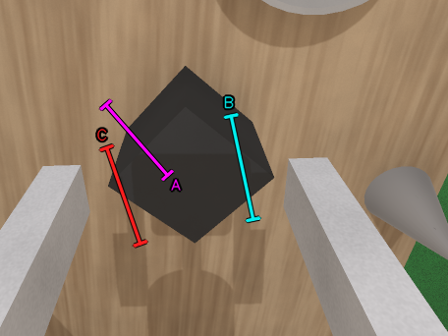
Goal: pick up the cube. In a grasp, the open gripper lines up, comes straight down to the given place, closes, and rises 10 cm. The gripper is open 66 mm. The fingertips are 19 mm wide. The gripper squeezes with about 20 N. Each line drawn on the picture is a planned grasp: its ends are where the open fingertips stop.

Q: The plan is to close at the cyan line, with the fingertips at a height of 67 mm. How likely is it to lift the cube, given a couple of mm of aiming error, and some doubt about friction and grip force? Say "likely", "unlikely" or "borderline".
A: unlikely
